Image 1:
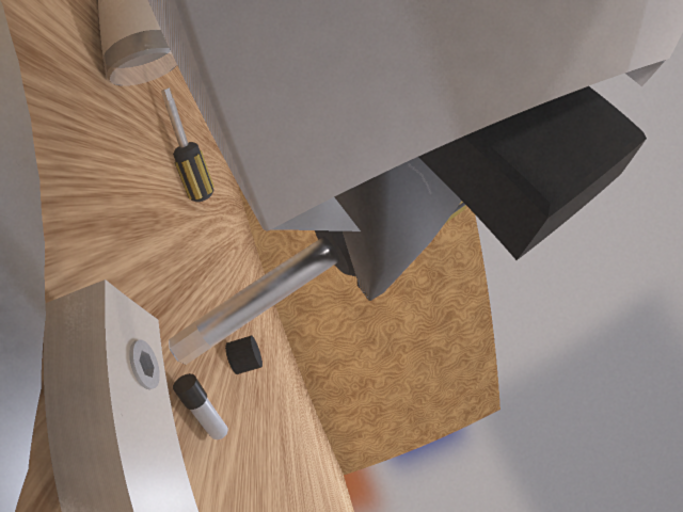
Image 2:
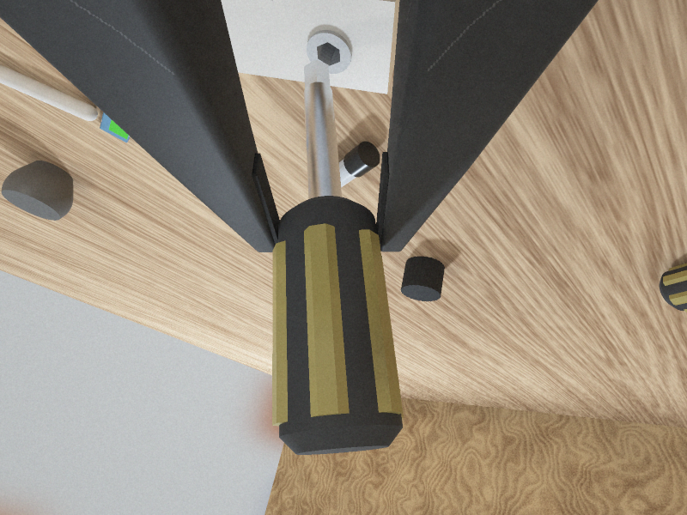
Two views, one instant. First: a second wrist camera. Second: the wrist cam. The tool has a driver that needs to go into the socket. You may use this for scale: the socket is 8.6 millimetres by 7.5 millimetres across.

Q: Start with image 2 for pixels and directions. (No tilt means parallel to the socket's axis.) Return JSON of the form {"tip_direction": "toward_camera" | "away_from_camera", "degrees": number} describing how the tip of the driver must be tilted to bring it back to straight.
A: {"tip_direction": "toward_camera", "degrees": 7}

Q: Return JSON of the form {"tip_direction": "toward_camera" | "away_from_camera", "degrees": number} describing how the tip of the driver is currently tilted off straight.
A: {"tip_direction": "away_from_camera", "degrees": 7}

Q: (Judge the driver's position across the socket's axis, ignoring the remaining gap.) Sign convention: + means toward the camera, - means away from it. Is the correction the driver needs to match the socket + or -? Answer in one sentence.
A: The correction is -.

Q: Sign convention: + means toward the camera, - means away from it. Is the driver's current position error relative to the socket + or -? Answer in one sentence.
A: The error is +.

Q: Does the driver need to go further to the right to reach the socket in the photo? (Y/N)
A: Y

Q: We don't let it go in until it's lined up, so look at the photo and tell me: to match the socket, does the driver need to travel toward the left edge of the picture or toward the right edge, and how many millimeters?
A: Toward the right edge, 1.7 mm

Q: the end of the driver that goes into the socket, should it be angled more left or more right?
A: right

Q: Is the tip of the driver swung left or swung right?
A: It's swung left.
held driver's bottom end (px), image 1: (175, 353)
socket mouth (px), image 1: (147, 364)
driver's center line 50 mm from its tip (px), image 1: (323, 253)
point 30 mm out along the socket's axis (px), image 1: (238, 337)
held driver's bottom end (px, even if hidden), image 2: (316, 70)
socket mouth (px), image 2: (328, 54)
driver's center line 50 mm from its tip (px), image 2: (326, 208)
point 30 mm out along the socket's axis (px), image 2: (303, 123)
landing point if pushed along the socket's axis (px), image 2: (326, 44)
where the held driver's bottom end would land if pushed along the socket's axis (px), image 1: (141, 363)
